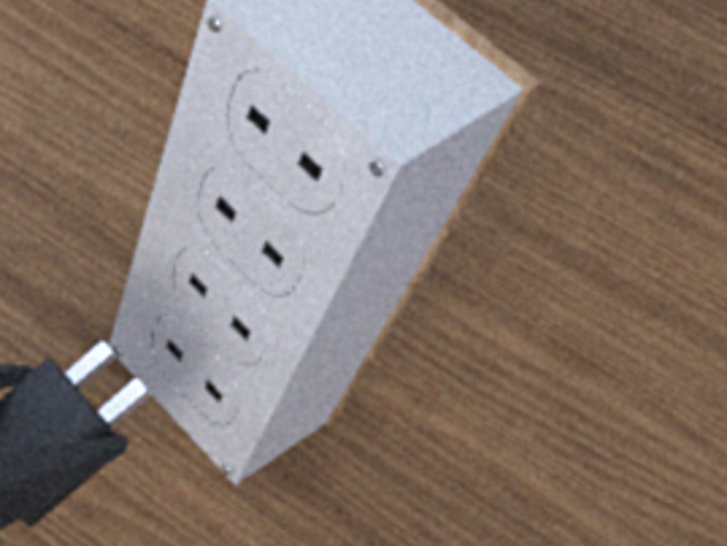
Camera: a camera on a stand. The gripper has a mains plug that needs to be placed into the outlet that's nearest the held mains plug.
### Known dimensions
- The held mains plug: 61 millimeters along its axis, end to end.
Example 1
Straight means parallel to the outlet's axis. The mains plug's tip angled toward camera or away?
toward

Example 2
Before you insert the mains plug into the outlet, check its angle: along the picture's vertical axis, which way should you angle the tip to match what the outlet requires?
Down

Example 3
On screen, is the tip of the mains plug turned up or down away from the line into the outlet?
up

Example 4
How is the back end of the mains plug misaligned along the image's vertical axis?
Tilted down

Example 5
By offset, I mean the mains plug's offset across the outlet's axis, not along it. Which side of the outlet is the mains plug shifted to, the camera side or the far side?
The far side, 2.6 mm.

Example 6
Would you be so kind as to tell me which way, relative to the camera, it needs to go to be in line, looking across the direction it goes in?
Toward the camera
